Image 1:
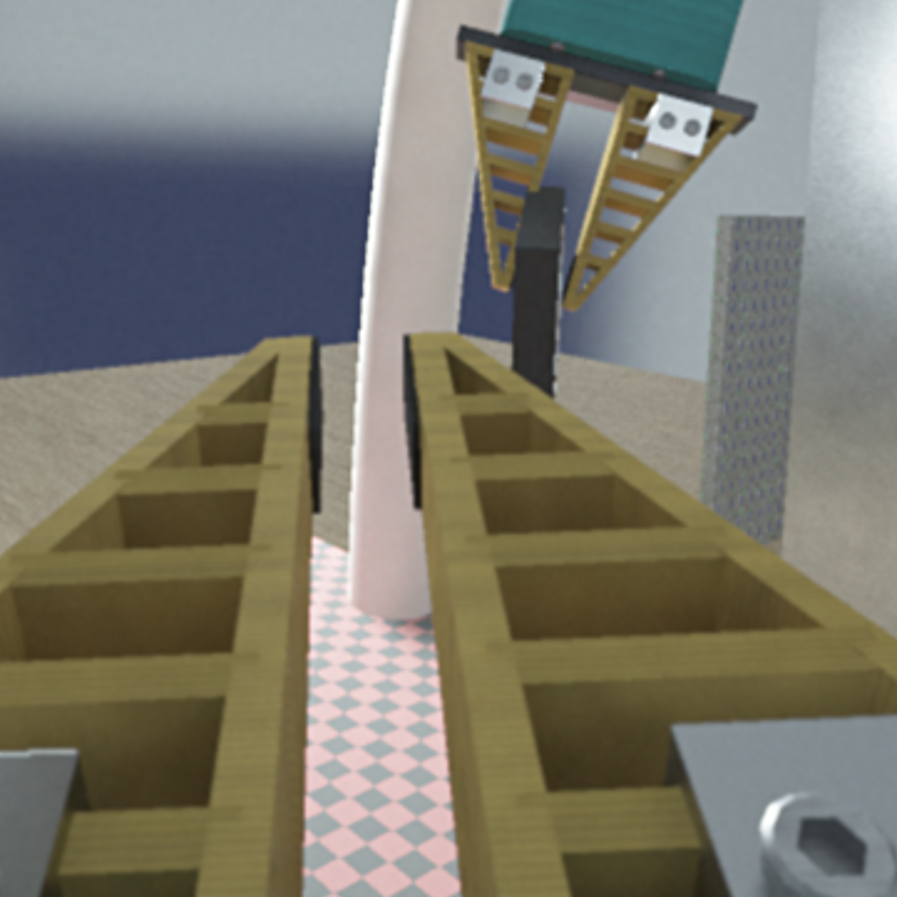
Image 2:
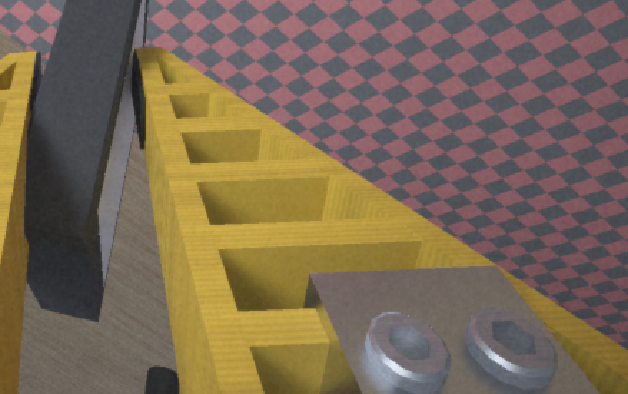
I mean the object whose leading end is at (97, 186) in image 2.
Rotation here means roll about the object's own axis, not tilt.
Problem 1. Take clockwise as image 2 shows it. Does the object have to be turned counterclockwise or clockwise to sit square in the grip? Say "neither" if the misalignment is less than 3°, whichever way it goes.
Counterclockwise
